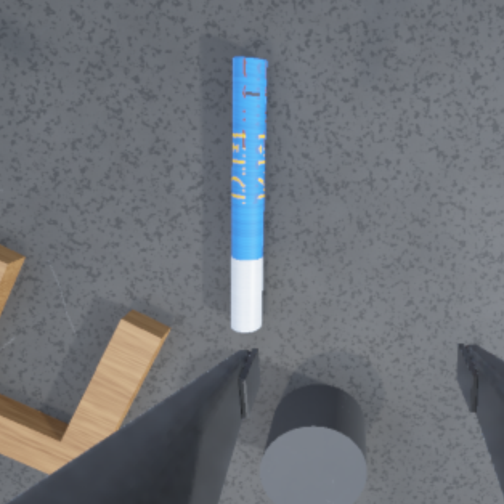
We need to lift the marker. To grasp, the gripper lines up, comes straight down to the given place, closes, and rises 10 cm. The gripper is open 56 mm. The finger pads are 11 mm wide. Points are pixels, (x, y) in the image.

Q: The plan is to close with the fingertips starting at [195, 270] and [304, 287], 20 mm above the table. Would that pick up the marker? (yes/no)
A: no
